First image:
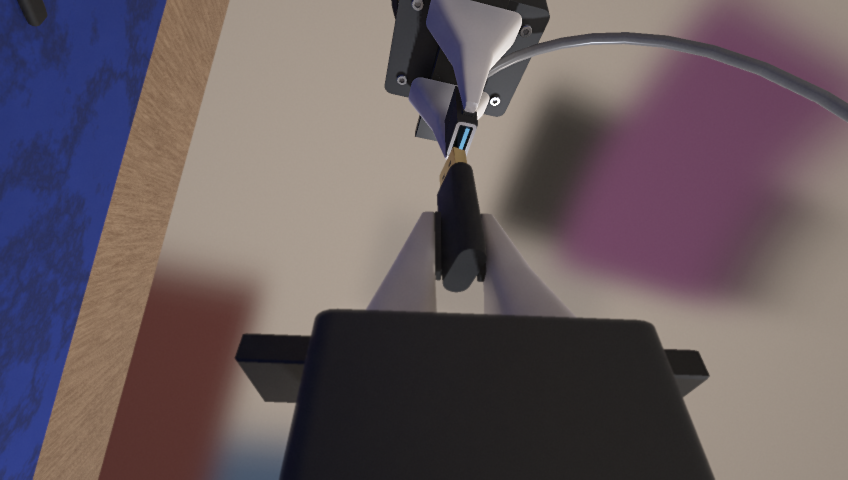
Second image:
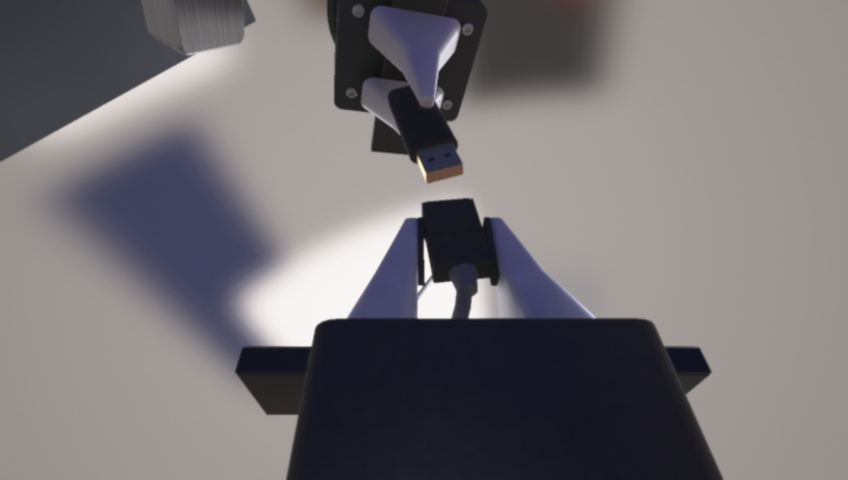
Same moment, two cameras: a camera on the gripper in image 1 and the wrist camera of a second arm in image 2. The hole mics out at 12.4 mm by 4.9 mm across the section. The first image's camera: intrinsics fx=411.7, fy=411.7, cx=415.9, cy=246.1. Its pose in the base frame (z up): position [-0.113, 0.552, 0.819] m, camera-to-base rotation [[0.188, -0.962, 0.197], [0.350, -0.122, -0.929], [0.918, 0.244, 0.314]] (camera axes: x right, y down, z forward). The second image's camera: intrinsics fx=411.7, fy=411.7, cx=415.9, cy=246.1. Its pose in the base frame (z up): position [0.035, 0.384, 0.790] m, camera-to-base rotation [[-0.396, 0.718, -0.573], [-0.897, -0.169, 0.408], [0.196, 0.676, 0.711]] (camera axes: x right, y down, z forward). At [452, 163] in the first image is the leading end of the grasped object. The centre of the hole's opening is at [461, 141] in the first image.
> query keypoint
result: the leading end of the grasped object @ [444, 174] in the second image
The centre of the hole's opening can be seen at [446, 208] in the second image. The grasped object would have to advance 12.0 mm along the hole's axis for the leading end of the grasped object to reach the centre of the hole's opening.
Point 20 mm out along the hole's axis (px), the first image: [463, 177]
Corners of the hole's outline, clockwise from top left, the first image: [459, 124], [473, 127], [462, 156], [449, 153]
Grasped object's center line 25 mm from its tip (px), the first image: [457, 208]
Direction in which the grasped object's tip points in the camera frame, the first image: [0.01, -0.67, 0.74]
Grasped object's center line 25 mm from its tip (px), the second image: [424, 130]
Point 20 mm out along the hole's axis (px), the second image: [435, 167]
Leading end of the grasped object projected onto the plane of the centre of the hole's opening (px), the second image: [452, 200]
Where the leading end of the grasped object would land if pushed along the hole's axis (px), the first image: [451, 142]
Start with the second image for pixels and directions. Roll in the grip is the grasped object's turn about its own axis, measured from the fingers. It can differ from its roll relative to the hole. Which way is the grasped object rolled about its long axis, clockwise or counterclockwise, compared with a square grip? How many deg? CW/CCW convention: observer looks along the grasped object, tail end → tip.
19° clockwise
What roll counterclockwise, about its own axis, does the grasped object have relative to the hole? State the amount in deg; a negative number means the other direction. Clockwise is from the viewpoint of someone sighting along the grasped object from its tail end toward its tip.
-7
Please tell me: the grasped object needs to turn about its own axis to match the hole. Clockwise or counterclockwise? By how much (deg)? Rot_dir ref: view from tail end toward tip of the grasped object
7° counterclockwise
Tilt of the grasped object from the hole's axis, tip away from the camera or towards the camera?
Away
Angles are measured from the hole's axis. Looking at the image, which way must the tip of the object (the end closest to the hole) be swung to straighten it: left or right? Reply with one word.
left
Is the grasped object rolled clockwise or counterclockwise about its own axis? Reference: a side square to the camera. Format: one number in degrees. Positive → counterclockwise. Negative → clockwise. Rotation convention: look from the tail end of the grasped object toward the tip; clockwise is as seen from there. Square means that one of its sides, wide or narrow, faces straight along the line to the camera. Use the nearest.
15
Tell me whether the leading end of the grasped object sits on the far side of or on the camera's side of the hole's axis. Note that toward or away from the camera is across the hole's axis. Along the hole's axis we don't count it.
Camera's side
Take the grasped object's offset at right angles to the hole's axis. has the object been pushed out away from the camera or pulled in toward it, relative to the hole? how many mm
pulled in toward the camera, 3 mm
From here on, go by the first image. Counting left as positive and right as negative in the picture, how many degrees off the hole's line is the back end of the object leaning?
-2°
